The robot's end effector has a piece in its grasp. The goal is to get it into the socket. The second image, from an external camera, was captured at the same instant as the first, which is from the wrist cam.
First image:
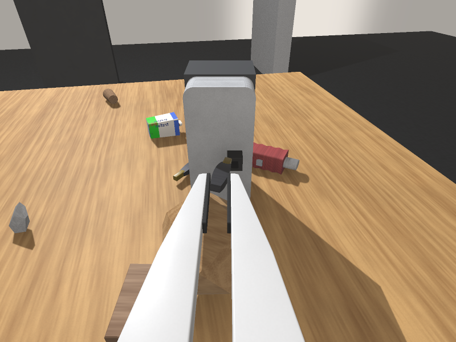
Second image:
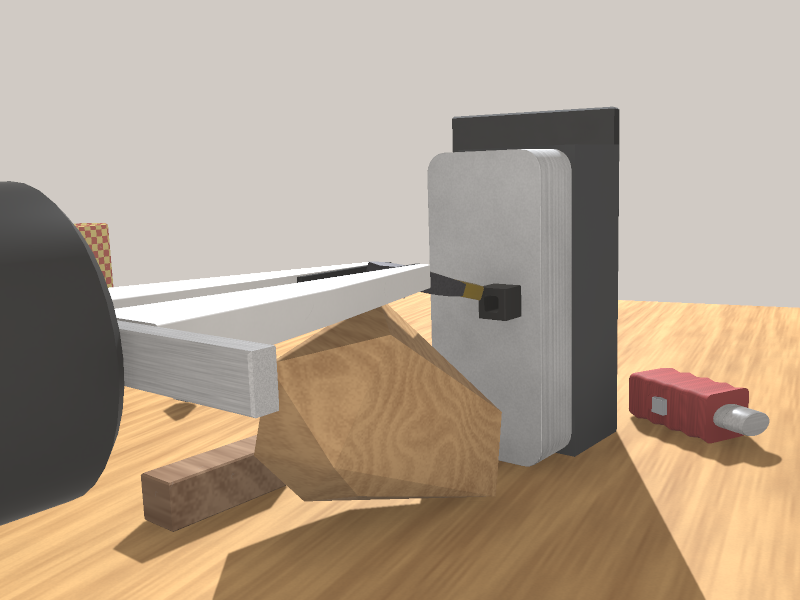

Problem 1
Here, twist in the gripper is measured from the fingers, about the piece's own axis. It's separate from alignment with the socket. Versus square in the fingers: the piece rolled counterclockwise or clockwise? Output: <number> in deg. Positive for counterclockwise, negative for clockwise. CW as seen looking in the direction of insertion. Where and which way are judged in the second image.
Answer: -11
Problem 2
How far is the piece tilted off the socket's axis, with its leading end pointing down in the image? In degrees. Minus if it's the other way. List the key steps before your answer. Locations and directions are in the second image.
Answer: Leading end at (477, 292)
30 mm back along its center line: (416, 279)
If it were straight, that would be at (425, 304)
The difference has a component of 26.9 px up in the image
At about 3.11 px/mm, that's 26.9 / 3.11 = 8.6 mm
Its tail end leans asin(8.6 / 30) = 17° that way, so its leading end points down in the image
Answer: 17
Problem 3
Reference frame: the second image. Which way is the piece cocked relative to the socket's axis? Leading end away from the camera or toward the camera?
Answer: Toward
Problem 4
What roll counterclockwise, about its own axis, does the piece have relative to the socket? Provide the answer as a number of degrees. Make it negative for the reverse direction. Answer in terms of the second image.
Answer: -10
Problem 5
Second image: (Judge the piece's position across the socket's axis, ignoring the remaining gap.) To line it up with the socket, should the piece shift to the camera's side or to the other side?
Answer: the camera's side
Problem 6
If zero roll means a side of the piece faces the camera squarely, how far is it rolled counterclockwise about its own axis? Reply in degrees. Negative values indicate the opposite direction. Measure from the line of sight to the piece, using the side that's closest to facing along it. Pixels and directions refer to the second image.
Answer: -5
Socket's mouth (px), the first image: (234, 164)
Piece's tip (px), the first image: (227, 160)
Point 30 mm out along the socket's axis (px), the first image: (235, 191)
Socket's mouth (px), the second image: (491, 304)
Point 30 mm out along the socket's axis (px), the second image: (439, 317)
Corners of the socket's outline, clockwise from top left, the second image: (484, 295), (498, 296), (498, 313), (484, 311)
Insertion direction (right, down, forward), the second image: [0.63, -0.14, 0.76]
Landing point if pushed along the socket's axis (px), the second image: (479, 291)
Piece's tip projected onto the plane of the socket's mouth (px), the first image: (227, 160)
